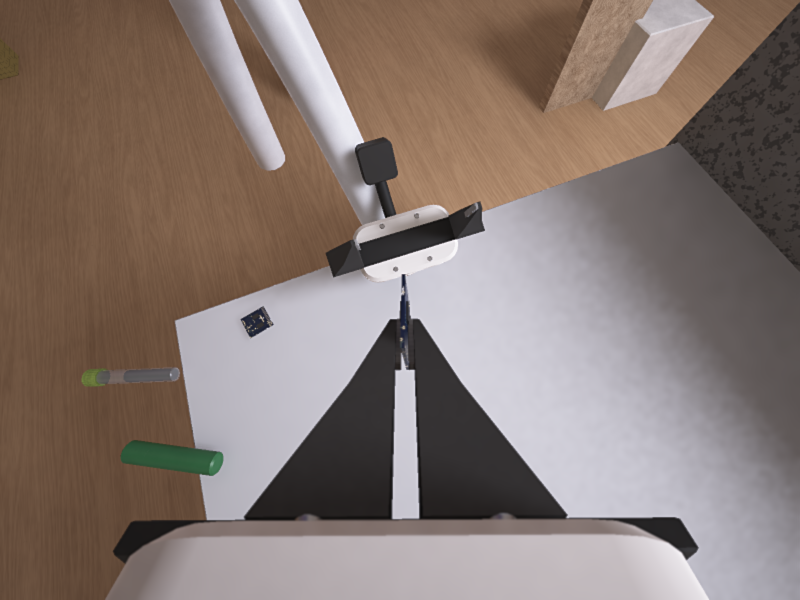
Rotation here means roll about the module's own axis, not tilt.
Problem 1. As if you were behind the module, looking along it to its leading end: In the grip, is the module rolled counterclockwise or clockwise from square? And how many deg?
4 degrees counterclockwise

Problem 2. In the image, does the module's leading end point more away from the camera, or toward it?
Away
